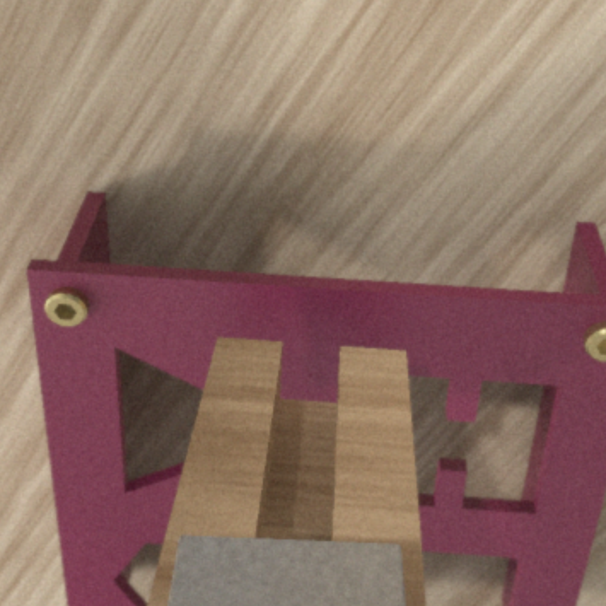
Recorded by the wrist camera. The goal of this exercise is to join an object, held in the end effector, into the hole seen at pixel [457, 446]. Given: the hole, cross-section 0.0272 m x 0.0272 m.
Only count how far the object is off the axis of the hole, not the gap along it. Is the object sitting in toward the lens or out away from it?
in

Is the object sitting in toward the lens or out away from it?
in

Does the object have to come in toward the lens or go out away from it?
out

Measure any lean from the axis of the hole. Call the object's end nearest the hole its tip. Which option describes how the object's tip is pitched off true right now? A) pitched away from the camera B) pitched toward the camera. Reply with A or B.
A

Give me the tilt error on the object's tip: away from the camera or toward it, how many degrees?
Away from the camera, 11.5°

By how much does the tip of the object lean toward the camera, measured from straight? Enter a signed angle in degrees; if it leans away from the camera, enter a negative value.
-11.5°

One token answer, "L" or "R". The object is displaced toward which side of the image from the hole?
L

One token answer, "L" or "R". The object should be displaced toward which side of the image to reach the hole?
R

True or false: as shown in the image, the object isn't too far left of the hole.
False
